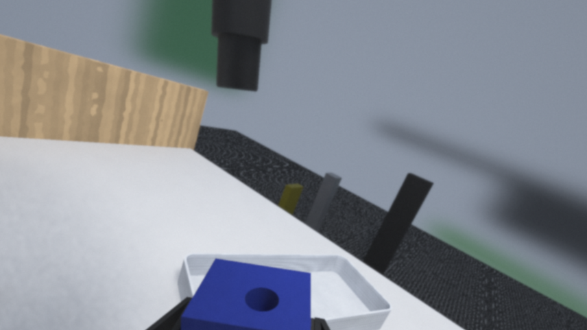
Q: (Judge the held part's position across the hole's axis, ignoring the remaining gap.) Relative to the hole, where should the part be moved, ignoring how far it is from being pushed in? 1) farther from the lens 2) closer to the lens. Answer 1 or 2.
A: 1
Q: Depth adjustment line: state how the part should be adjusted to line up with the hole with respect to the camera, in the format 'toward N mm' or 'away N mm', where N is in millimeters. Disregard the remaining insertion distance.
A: away 1.5 mm
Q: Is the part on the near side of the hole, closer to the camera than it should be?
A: Yes
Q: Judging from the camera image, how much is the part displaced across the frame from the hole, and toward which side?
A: 8.8 mm toward the left
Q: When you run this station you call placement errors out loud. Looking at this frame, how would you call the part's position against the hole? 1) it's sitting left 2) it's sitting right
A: 1
